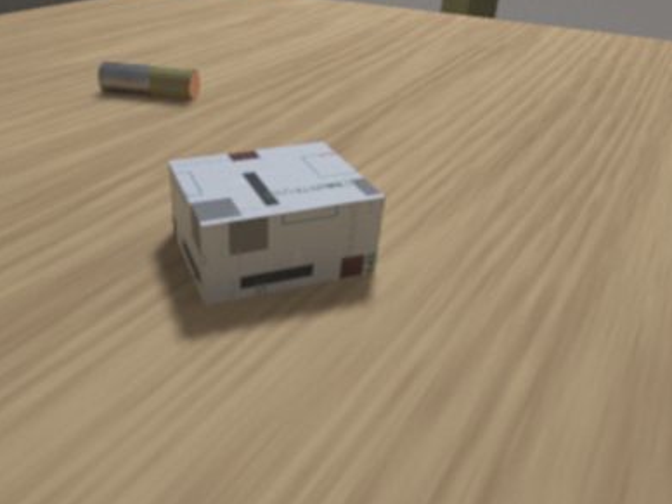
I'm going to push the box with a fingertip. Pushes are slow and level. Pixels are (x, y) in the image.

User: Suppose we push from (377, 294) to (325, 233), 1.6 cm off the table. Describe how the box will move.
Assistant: It slides, and turns counterclockwise by about 10° (seen from above).
